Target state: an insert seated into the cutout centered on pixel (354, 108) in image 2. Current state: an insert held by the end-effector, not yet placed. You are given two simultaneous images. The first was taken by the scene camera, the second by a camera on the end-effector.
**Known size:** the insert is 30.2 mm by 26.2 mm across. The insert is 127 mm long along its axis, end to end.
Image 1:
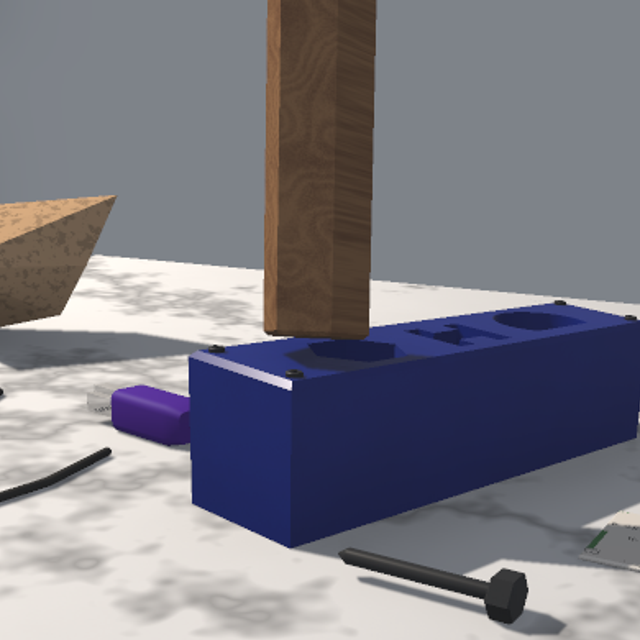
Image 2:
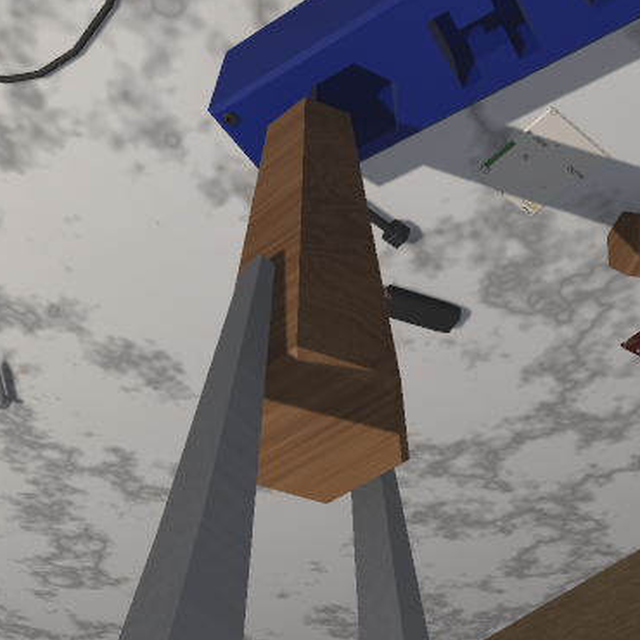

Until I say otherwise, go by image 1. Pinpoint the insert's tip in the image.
[315, 337]

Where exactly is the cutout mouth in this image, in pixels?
[357, 349]

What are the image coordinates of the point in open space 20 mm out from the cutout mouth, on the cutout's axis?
[359, 282]

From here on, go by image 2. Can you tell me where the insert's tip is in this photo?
[312, 141]

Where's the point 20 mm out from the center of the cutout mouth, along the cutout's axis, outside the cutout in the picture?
[356, 142]

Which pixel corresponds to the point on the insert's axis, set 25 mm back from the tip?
[312, 169]

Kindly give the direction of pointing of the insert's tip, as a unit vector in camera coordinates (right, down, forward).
[0.00, -0.45, 0.89]

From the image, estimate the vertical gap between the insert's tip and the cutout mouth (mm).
5.5 mm

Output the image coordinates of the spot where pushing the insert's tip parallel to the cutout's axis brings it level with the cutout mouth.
[312, 132]

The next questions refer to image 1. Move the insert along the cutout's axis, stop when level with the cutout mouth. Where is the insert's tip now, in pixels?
[315, 356]

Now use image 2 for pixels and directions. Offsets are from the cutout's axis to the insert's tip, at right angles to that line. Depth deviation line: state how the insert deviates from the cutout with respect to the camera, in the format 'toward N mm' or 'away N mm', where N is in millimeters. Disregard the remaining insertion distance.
away 9.1 mm

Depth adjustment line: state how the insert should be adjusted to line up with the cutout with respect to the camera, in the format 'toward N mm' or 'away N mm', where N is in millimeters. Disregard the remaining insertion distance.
toward 9.1 mm

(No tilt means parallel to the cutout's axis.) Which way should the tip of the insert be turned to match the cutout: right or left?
Right

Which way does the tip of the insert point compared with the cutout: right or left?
Left

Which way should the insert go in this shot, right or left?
It should go right.

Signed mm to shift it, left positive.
-13.4 mm

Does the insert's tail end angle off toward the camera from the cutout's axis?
yes

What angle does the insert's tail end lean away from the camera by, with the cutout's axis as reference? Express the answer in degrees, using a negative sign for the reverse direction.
-14

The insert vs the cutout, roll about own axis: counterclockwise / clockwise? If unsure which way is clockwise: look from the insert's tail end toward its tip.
counterclockwise

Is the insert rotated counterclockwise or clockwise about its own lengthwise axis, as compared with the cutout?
counterclockwise

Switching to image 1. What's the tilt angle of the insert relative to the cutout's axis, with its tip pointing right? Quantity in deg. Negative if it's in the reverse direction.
0

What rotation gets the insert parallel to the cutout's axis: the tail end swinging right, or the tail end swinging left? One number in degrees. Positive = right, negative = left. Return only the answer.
0

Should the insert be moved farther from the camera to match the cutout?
Yes

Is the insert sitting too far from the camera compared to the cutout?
No
